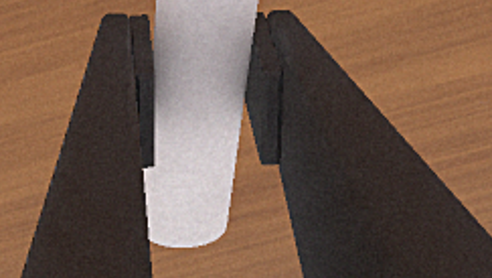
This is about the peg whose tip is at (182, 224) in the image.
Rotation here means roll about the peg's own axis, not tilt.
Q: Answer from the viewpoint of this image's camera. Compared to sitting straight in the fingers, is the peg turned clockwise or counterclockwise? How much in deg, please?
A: 4 deg counterclockwise
